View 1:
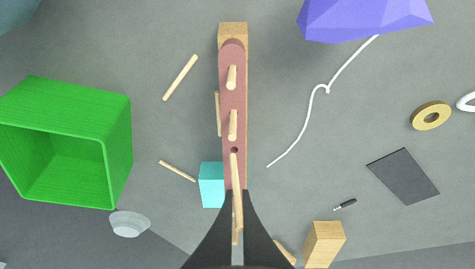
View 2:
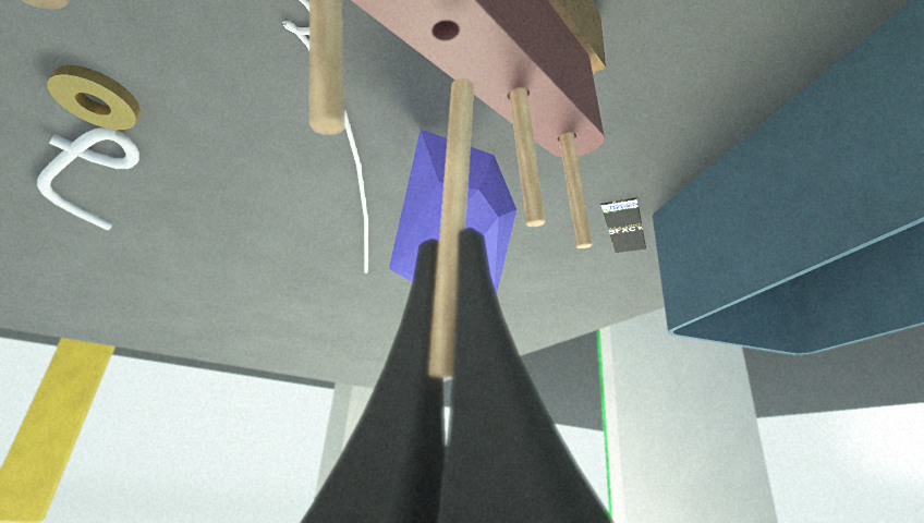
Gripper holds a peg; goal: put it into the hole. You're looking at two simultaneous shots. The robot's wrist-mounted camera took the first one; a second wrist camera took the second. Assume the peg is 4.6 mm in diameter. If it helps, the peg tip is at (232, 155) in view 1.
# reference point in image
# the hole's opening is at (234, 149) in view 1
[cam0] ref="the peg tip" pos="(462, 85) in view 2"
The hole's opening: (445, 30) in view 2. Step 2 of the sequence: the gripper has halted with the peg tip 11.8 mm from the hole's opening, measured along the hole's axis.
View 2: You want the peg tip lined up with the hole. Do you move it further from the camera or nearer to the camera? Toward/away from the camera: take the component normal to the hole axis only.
Nearer

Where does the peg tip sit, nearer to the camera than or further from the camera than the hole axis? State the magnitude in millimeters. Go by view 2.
Further, 1.9 mm

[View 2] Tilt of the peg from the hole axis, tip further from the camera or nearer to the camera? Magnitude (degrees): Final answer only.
Further, 3°

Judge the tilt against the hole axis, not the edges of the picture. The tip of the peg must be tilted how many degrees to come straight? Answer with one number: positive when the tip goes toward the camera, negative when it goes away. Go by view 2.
+3°

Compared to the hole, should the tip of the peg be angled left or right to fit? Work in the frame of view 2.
Left.
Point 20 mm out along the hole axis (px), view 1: (233, 165)
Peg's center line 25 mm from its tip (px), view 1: (235, 182)
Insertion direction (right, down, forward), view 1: [0.01, -0.48, 0.88]
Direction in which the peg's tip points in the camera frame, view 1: [-0.08, -0.58, 0.81]
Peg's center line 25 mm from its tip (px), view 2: (454, 198)
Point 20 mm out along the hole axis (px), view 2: (453, 117)
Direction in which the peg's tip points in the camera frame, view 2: [0.06, -0.95, 0.30]
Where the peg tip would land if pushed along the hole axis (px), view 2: (457, 36)
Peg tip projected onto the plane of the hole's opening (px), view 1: (233, 146)

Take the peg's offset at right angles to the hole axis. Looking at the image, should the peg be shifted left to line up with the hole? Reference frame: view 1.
No

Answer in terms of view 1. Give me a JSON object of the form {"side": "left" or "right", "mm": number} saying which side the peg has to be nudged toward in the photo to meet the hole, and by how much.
{"side": "right", "mm": 1.1}

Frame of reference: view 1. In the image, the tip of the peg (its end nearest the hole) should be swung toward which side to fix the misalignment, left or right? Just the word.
right

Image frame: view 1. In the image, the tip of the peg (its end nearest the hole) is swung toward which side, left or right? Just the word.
left
